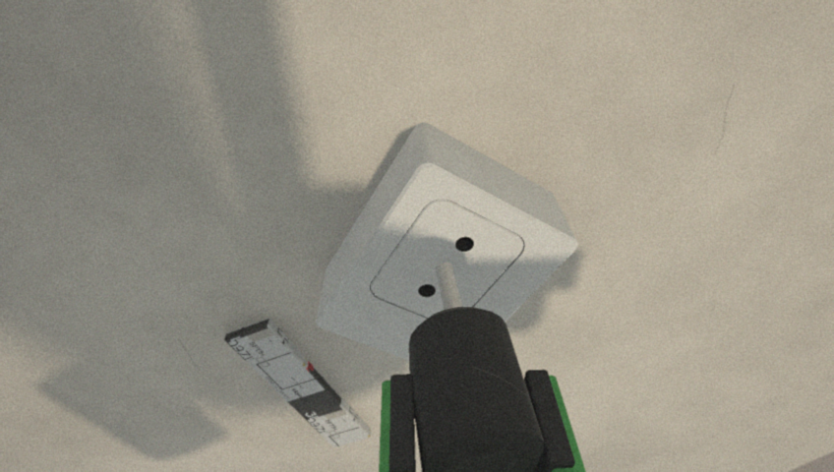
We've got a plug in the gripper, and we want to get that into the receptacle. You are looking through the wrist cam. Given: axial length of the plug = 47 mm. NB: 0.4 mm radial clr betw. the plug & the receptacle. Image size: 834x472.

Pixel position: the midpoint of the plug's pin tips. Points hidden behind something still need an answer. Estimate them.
(442, 292)
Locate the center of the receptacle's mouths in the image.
(445, 268)
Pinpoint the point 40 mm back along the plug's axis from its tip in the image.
(475, 446)
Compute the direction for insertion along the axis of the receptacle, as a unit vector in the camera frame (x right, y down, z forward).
[-0.03, -0.59, 0.81]
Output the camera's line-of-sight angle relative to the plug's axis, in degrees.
51°
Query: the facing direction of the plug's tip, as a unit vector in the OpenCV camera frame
[-0.13, -0.69, 0.72]
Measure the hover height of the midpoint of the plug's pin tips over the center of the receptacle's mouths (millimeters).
9 mm
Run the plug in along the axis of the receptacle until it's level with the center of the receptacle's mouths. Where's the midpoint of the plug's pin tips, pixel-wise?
(440, 269)
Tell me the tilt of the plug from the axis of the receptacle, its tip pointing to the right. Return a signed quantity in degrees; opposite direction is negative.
-5
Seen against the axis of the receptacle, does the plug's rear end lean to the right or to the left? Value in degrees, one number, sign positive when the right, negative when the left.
5
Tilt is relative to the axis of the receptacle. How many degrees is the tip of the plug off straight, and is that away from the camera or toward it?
8°, toward the camera
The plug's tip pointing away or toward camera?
toward
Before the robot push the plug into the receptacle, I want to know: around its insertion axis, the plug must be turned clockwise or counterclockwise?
Clockwise
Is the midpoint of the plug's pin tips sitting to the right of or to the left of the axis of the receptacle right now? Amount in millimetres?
Left, 1 mm
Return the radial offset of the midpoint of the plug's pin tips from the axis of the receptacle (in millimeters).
1 mm
